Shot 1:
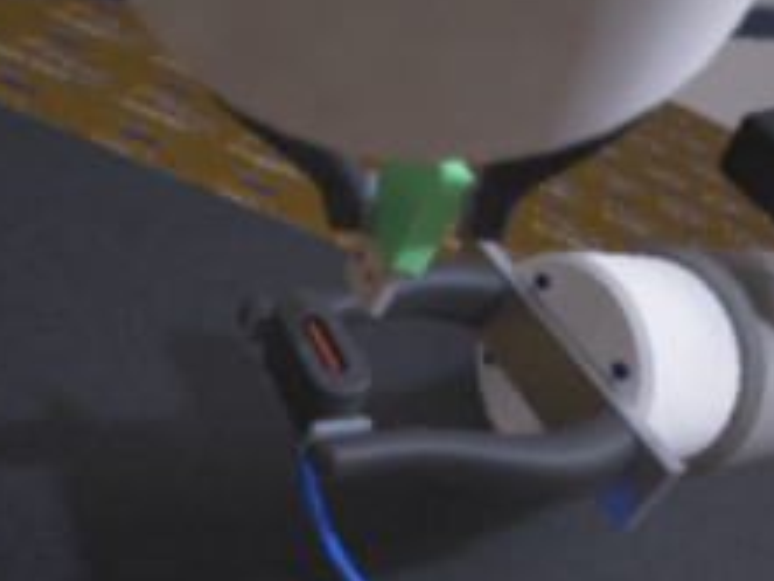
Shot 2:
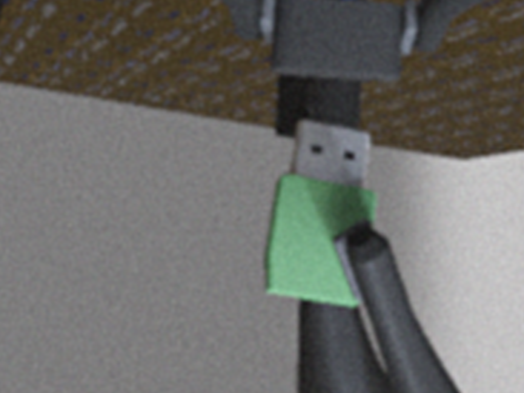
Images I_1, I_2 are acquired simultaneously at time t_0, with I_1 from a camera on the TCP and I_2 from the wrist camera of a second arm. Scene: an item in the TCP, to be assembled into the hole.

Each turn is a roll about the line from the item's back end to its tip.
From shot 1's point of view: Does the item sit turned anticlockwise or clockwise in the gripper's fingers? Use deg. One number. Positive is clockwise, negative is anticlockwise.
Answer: -24
